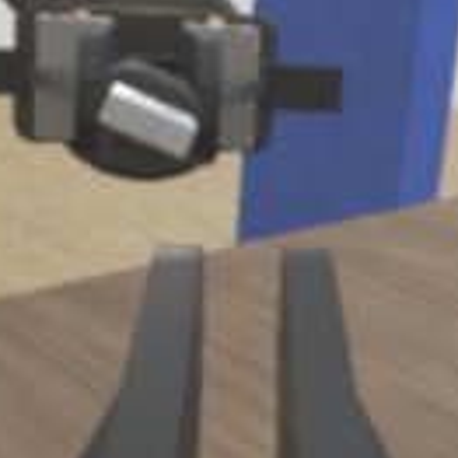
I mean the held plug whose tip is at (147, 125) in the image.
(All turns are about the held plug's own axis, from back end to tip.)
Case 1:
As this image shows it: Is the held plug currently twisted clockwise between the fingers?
yes

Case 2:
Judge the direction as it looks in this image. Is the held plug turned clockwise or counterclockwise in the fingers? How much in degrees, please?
21 degrees clockwise
